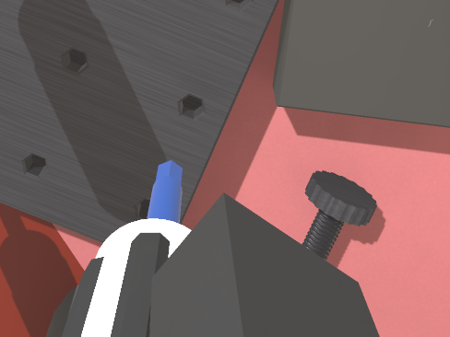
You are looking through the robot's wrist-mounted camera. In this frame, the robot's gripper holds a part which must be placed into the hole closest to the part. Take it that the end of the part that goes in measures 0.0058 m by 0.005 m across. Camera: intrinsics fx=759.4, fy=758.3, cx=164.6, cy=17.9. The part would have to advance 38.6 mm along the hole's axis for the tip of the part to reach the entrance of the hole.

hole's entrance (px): [191, 107]
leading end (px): [169, 172]
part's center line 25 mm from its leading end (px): [163, 221]
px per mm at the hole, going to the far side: 3.7
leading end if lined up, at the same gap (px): [182, 170]
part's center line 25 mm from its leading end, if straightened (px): [159, 231]
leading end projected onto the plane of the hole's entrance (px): [181, 110]

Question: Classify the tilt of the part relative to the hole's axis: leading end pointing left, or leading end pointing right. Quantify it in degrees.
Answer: 1° left

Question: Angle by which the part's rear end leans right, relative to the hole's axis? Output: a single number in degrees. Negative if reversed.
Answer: +1

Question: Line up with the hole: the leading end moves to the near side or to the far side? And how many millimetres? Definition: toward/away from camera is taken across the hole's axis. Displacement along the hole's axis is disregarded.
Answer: 1.1 mm to the near side

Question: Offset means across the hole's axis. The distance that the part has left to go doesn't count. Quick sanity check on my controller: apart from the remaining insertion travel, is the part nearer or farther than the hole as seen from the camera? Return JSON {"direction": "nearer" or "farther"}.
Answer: {"direction": "farther"}

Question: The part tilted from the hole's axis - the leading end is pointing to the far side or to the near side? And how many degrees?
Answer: 5° to the far side

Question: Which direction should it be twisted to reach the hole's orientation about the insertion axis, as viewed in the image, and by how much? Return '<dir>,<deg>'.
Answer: counterclockwise,15

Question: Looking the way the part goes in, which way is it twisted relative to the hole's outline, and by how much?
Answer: Clockwise, 15°
